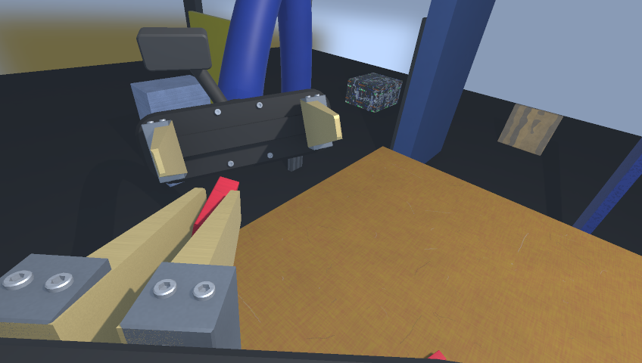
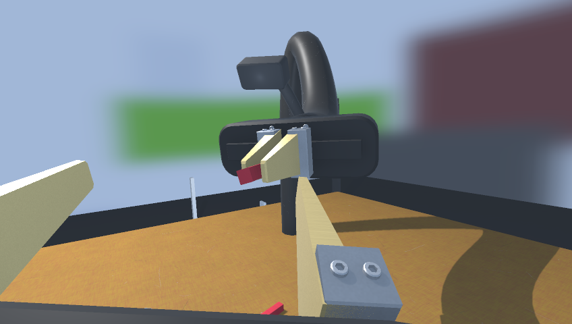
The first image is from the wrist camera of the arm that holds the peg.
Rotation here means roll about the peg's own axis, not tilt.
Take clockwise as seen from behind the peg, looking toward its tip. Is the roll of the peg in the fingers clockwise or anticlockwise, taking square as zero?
clockwise

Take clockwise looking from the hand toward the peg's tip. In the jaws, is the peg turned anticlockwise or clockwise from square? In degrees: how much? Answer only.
clockwise, 15.5°
